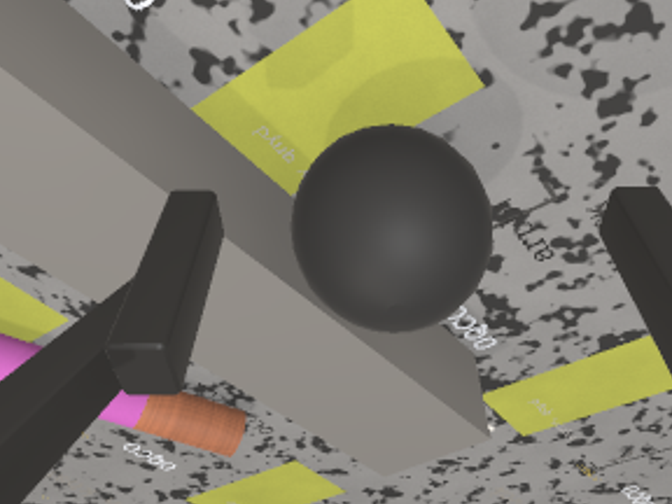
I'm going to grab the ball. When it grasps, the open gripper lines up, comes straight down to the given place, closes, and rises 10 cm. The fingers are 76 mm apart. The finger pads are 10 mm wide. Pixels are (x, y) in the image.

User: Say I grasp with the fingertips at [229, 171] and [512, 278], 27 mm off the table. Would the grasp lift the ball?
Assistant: Yes.
